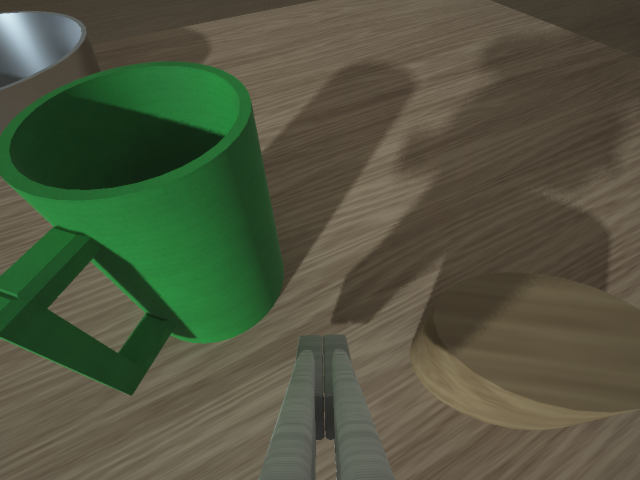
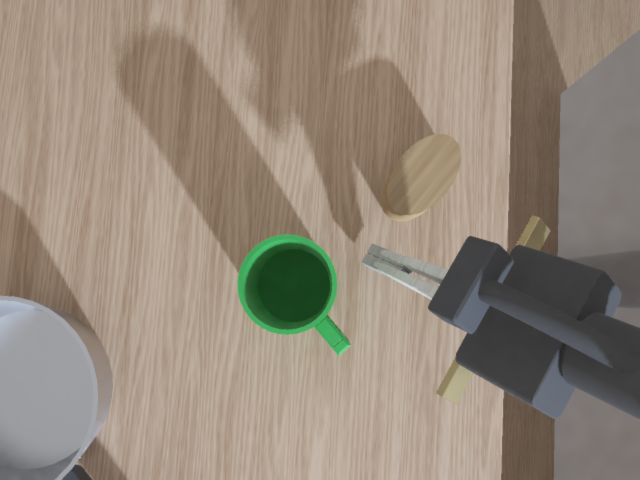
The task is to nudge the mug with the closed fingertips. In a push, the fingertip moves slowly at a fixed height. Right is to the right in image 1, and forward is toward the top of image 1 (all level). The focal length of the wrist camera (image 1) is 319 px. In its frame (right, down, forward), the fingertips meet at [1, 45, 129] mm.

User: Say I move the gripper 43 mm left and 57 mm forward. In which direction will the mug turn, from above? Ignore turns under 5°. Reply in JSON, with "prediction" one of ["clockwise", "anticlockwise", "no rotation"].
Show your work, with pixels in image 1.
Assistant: The push goes from [322, 350] to [238, 239].
In image 1, it goes mostly up.
The center of mass is at [183, 239]. Projected to the push's height, it's at [202, 271].
The push's line passes right of the center of mass.
Pushing up, right of the center of mass, turns it counterclockwise.
Answer: {"prediction": "anticlockwise"}

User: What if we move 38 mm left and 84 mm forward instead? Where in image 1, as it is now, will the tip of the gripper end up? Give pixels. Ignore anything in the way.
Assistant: [255, 201]

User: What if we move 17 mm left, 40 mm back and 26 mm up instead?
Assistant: [257, 471]

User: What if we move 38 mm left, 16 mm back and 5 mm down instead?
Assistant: [225, 395]

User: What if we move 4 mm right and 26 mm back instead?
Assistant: [334, 422]
